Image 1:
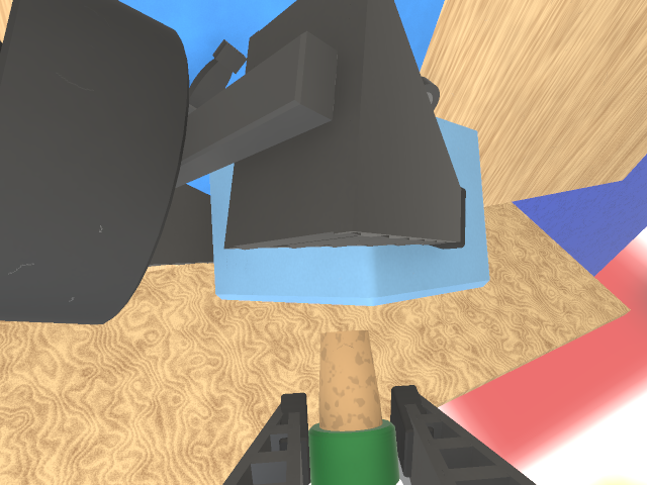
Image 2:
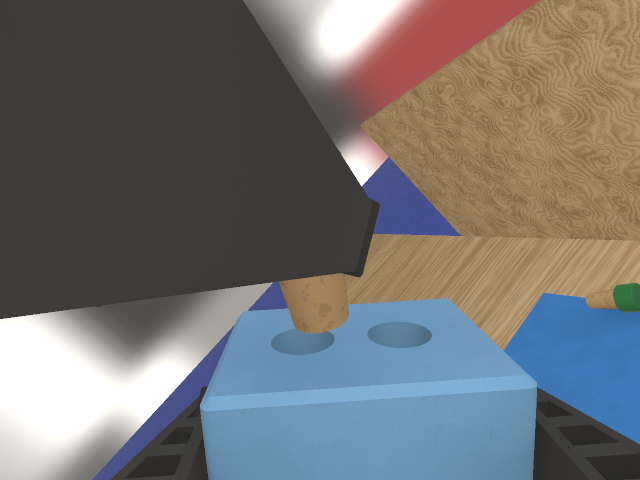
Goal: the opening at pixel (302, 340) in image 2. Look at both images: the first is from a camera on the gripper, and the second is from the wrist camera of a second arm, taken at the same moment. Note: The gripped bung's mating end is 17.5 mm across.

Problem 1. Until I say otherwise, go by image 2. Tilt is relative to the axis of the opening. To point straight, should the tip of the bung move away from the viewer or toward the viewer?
toward
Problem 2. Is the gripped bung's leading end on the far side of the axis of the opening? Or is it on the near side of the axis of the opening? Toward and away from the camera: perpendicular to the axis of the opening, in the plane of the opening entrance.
Near side
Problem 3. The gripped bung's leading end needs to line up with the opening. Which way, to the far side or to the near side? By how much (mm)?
10.4 mm to the far side
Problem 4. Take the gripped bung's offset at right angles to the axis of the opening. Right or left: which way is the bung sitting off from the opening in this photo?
right
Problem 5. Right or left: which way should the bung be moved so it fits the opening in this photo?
left
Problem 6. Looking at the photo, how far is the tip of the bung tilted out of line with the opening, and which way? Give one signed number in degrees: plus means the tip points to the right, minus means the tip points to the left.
8°
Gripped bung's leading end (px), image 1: [344, 331]
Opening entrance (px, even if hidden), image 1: [378, 294]
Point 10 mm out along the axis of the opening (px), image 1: [380, 326]
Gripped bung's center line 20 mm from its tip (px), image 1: [349, 403]
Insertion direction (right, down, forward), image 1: [-0.06, -1.00, 0.05]
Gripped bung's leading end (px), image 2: [321, 317]
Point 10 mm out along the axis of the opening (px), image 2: [300, 306]
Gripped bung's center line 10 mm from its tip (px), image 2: [313, 282]
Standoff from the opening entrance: 10.3 mm
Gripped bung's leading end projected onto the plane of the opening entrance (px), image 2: [323, 355]
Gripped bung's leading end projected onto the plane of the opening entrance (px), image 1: [342, 297]
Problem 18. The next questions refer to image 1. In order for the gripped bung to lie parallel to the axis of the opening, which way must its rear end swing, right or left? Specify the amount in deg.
1° left
